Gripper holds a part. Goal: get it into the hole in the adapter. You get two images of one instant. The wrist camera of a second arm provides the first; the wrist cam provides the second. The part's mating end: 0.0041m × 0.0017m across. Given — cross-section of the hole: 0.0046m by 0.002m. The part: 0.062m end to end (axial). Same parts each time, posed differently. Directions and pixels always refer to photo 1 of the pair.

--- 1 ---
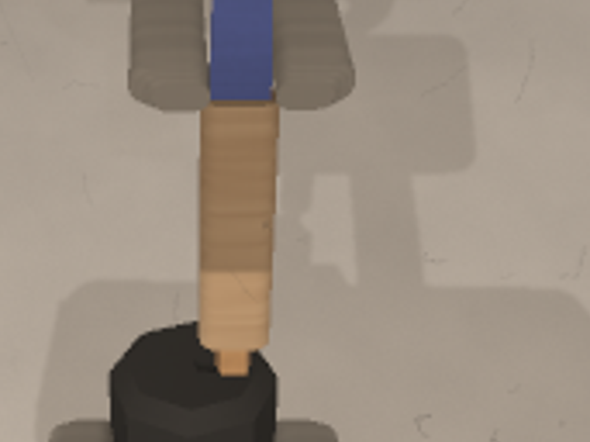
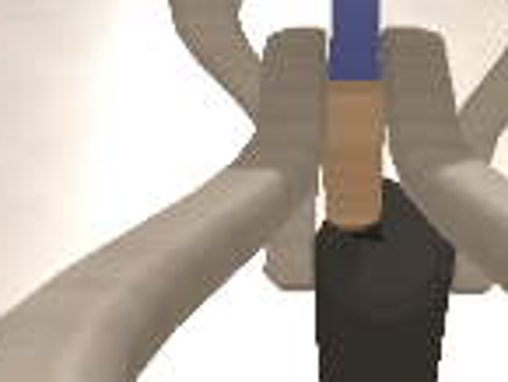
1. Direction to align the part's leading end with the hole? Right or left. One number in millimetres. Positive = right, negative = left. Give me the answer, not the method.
-2.5
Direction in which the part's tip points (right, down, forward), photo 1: [0.01, 0.90, 0.43]
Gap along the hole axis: 0.5 mm

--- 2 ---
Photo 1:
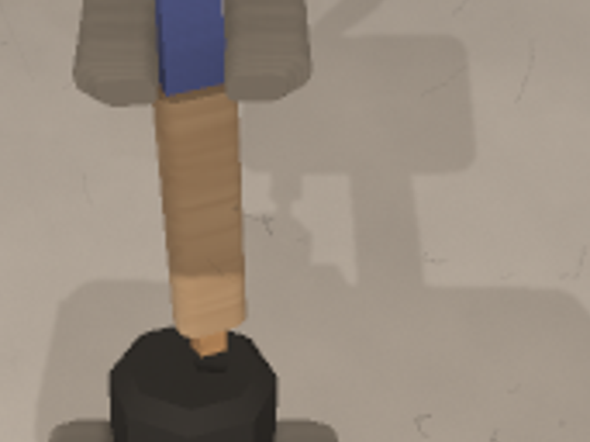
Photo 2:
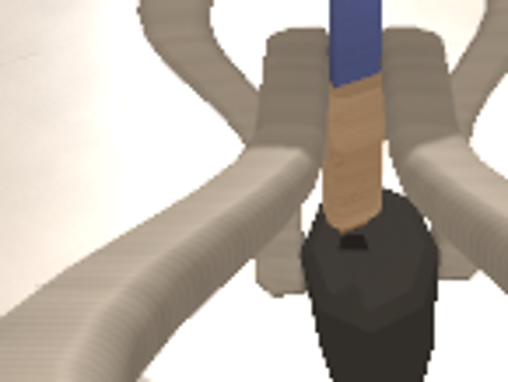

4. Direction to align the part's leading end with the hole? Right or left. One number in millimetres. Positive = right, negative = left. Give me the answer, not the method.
0.0
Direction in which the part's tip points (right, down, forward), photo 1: [0.07, 0.84, 0.53]
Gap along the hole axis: 3.7 mm

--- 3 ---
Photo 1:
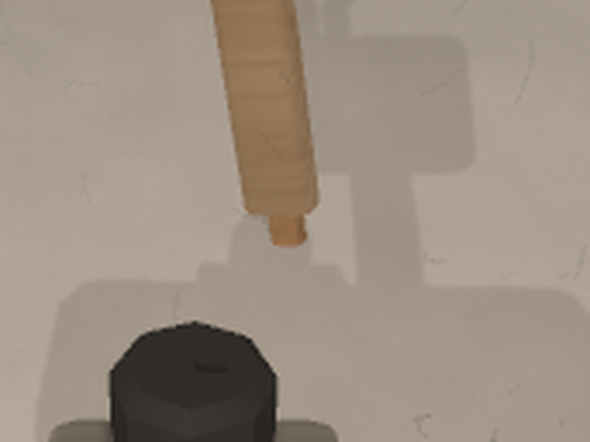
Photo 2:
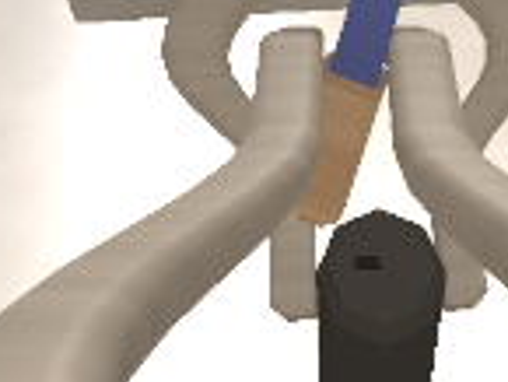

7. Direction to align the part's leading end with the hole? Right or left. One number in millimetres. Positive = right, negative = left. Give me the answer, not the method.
-8.1
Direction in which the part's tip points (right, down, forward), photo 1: [0.17, 0.90, 0.41]
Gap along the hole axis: 16.2 mm

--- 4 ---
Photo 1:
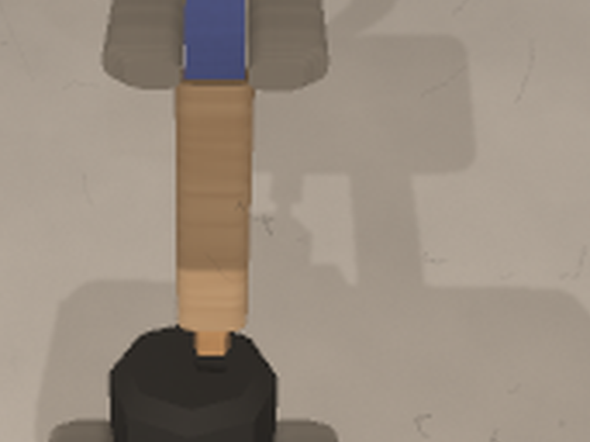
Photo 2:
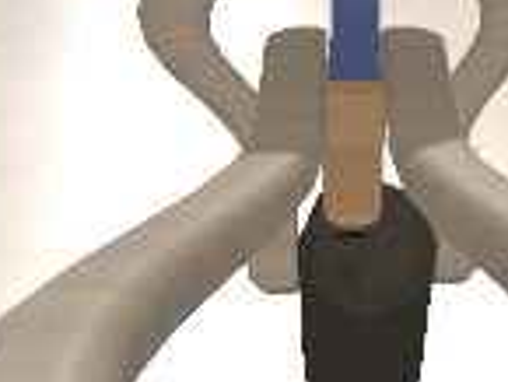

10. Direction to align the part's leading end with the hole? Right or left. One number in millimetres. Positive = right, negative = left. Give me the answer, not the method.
0.0
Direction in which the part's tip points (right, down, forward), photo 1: [0.01, 0.90, 0.43]
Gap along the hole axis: 2.2 mm

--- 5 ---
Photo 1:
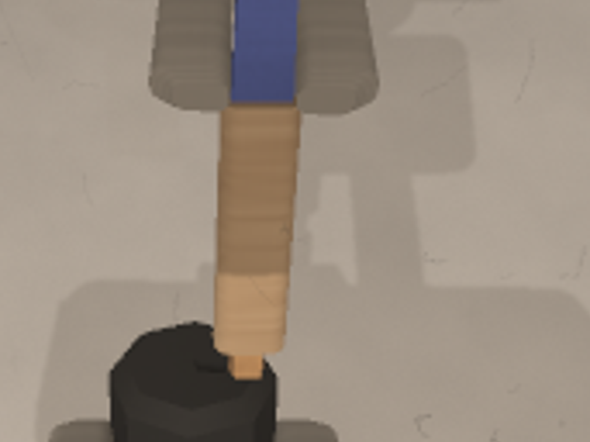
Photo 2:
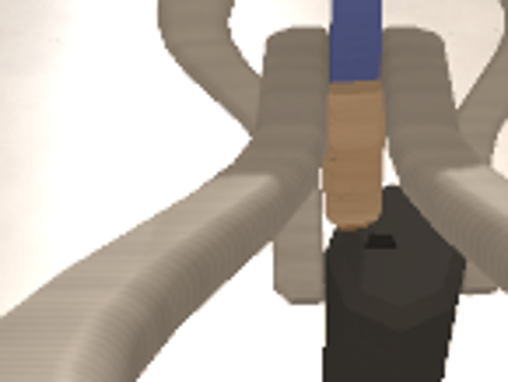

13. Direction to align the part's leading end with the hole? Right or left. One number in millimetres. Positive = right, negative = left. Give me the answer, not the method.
-4.1
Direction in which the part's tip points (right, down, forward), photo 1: [-0.01, 0.90, 0.44]
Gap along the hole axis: 0.8 mm

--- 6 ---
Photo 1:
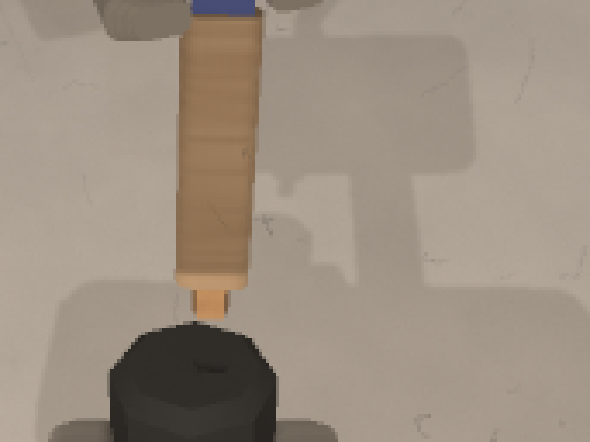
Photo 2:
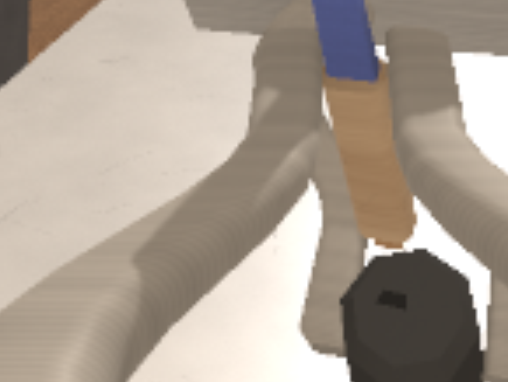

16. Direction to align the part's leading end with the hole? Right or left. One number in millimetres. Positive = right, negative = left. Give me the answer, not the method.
+0.2
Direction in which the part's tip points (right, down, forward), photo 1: [-0.02, 0.92, 0.39]
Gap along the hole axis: 9.0 mm
